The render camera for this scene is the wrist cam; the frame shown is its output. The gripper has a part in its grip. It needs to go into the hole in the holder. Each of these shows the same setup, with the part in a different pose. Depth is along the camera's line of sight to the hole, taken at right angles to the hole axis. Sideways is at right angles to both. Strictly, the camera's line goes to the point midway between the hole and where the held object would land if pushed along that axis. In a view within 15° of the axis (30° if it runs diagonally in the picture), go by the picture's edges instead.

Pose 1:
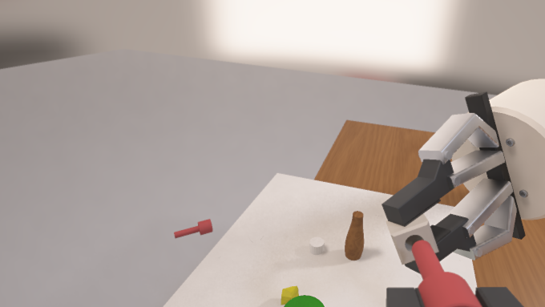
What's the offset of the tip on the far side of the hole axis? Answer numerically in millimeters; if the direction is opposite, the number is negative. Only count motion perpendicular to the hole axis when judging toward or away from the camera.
-3.5
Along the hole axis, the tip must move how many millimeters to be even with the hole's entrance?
11.3 mm

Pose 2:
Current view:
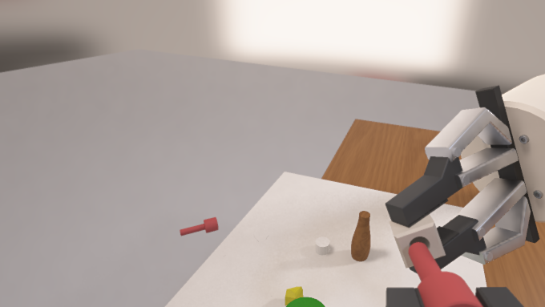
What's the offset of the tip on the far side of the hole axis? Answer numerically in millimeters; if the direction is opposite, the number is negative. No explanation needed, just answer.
0.4
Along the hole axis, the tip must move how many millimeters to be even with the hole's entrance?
2.3 mm

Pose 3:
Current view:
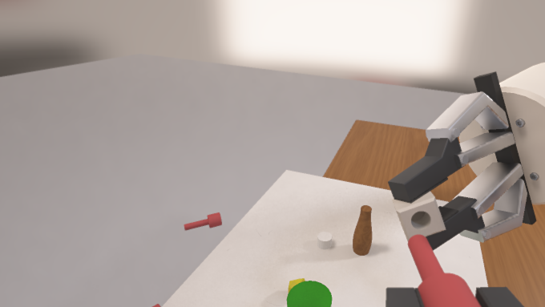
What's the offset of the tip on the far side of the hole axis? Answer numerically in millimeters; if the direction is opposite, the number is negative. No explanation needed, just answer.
2.5
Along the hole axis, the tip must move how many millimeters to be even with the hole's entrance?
11.9 mm

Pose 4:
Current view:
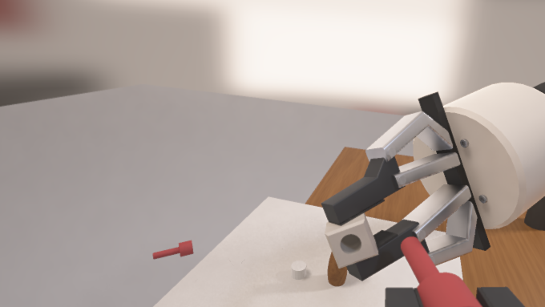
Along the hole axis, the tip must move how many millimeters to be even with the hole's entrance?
1.2 mm

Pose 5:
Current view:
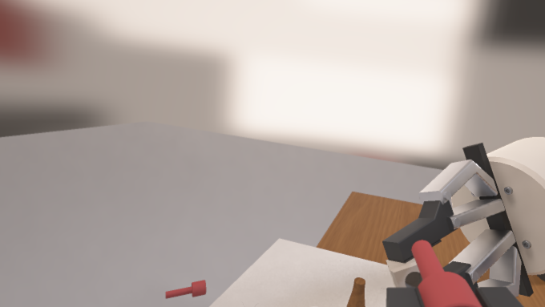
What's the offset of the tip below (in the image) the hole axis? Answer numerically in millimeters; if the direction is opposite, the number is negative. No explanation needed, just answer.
-18.1
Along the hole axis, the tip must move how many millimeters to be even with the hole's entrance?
8.6 mm

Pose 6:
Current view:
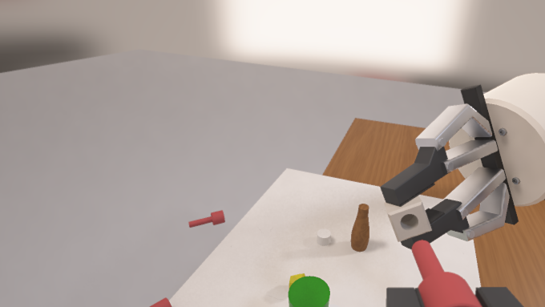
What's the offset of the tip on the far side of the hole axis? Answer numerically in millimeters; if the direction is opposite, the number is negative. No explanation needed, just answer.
0.0
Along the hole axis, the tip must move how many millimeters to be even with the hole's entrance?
26.6 mm

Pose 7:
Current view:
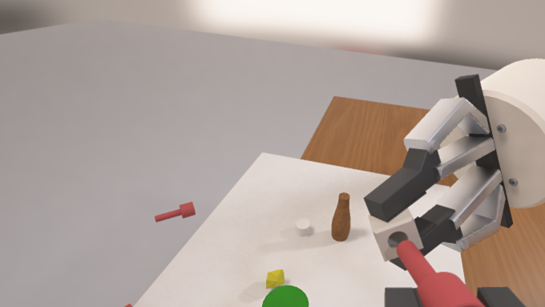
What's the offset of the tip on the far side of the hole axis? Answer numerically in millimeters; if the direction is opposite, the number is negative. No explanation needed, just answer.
2.6
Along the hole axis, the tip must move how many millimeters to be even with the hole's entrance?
3.8 mm

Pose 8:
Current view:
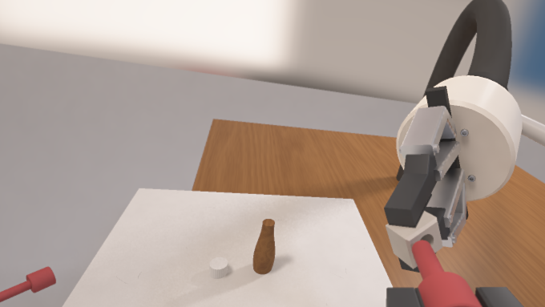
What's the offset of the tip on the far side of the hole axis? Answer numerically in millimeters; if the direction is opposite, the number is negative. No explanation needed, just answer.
-4.0
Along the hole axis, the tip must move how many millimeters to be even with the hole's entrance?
2.3 mm
